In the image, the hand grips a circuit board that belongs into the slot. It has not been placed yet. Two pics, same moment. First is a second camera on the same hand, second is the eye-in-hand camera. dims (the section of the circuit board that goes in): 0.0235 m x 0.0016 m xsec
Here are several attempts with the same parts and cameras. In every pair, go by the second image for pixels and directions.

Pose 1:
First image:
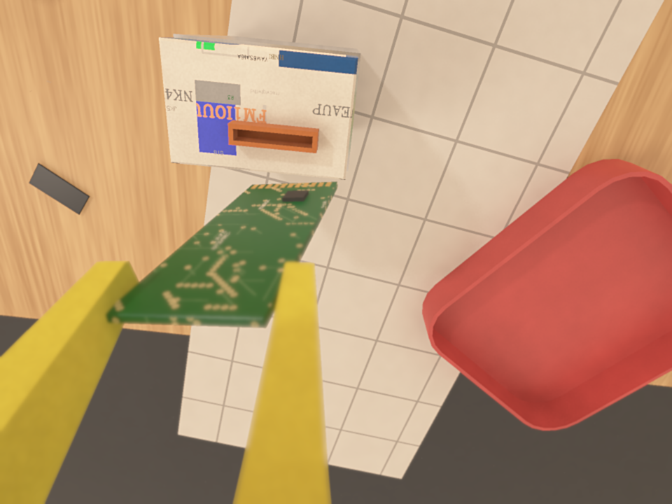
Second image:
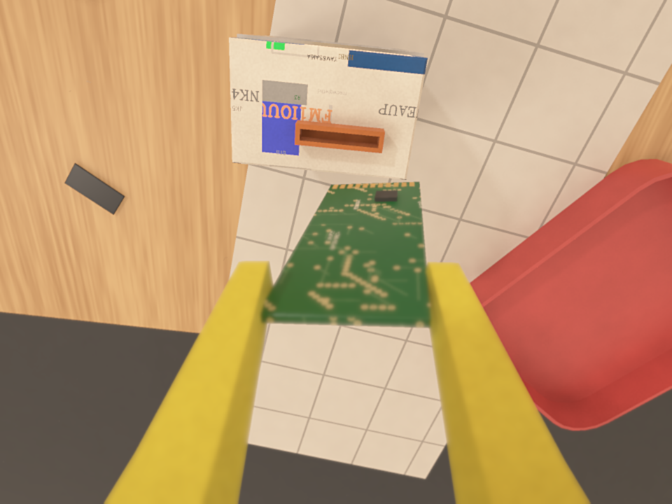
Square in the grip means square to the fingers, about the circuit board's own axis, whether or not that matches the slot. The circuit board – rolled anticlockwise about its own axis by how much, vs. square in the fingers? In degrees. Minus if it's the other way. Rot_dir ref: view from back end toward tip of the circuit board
4
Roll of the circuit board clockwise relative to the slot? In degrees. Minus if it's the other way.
-10
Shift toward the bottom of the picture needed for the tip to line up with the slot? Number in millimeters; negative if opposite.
-6.4

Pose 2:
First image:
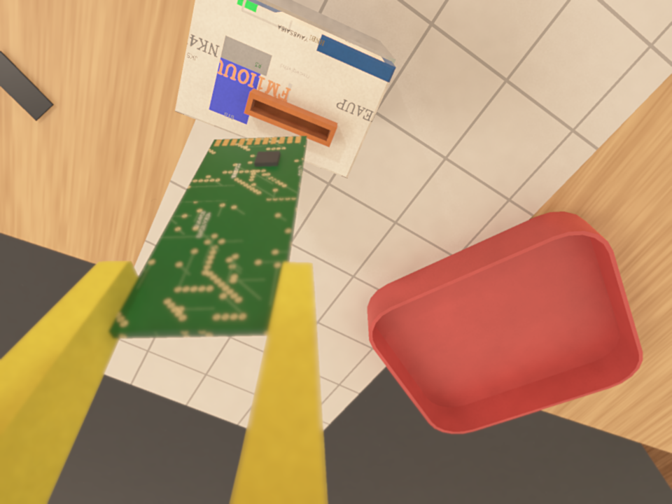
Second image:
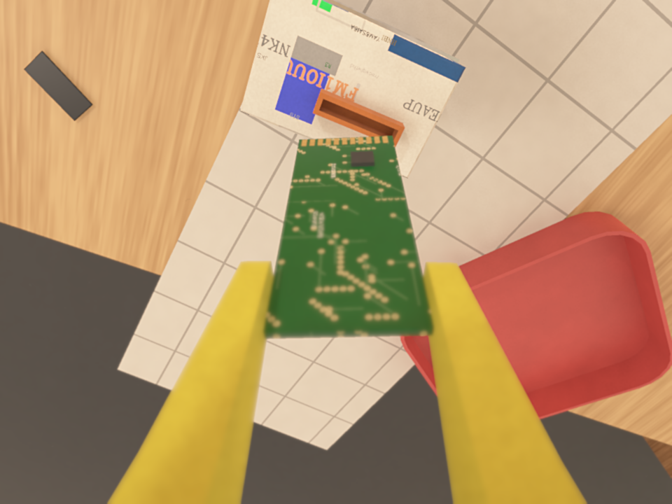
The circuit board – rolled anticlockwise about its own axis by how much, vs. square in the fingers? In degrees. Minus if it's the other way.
2
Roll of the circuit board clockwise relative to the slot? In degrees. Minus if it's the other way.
-24
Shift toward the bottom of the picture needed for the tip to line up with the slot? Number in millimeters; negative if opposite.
2.0

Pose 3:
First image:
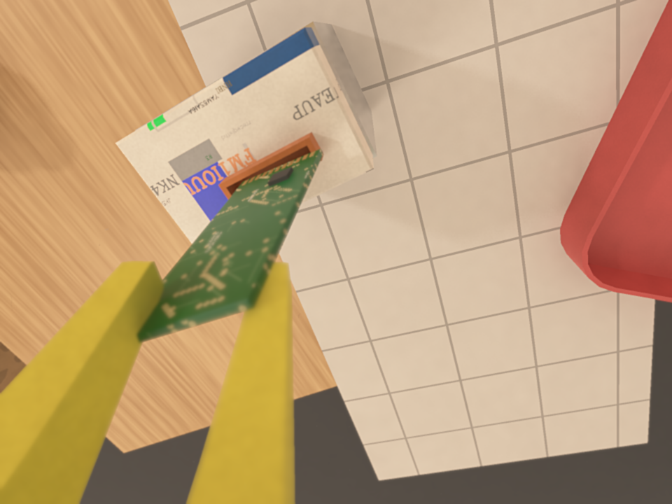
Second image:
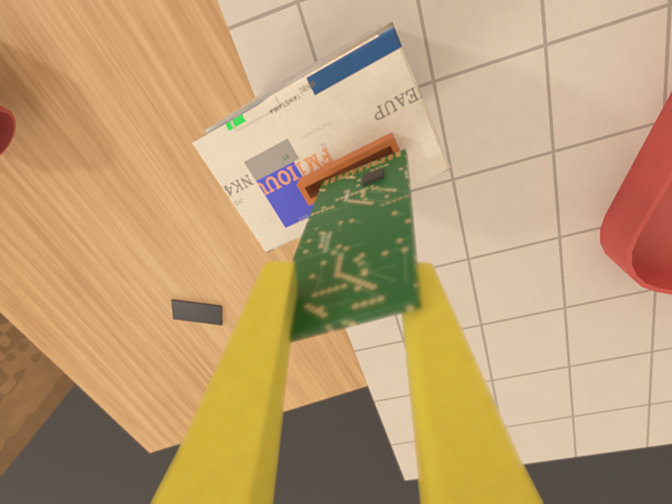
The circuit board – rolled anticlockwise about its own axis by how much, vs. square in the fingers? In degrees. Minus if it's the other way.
24
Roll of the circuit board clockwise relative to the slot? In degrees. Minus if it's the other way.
3
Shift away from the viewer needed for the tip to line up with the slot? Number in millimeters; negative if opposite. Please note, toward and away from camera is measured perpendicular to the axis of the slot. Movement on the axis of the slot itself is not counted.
1.8
